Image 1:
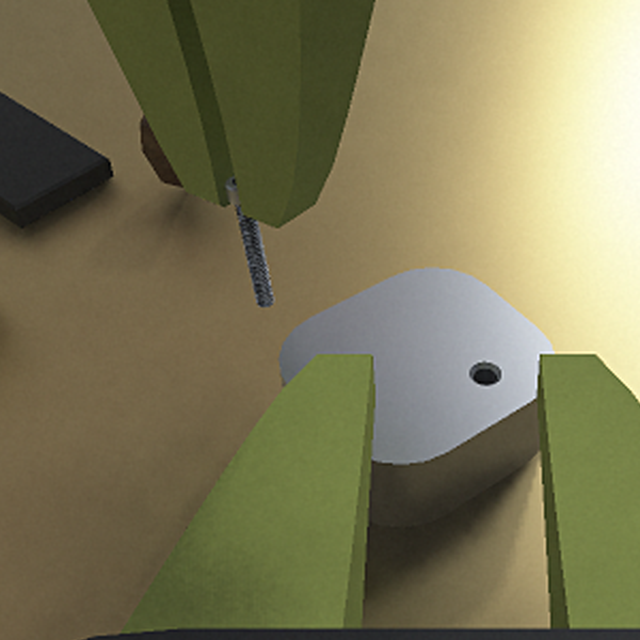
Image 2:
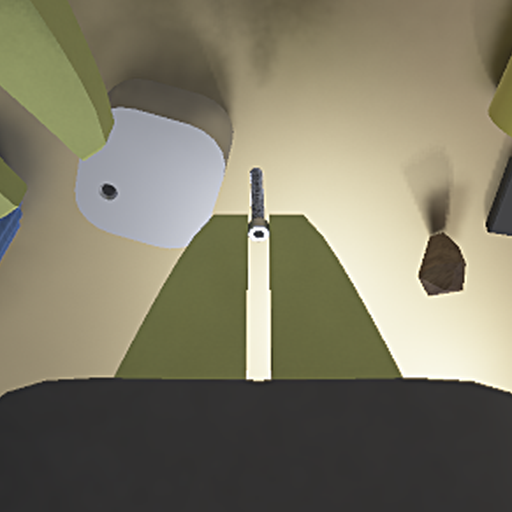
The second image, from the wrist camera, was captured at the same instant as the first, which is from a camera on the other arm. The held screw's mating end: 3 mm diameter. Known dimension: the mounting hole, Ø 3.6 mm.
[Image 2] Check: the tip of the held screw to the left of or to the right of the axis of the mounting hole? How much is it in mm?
Right, 32.7 mm
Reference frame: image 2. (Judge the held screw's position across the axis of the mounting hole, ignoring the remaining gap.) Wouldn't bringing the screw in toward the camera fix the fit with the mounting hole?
No
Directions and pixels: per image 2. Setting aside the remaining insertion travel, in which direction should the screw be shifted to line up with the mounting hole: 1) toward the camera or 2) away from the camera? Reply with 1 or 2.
2
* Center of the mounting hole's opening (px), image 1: (485,373)
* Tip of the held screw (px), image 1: (265,302)
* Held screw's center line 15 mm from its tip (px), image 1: (248,223)
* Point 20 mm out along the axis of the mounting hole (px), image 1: (492,275)
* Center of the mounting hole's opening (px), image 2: (107,191)
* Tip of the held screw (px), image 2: (256,172)
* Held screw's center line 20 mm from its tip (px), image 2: (258,227)
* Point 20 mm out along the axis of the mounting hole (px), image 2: (84,241)
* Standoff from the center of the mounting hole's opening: 0.3 mm
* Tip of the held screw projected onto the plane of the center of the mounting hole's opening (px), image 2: (256,171)
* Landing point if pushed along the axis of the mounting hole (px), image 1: (265,304)
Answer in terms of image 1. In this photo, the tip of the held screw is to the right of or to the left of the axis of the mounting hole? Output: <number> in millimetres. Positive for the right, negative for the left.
-34.3
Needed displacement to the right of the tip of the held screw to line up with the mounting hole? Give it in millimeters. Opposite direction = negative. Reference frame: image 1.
+34.3
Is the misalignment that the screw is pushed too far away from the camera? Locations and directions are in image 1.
Yes
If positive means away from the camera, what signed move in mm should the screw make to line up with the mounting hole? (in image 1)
-17.3 mm
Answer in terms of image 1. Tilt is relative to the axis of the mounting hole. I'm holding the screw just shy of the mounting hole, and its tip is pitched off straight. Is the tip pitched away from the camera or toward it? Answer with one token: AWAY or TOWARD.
TOWARD
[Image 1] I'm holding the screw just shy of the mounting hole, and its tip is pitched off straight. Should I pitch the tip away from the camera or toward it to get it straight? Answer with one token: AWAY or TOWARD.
AWAY
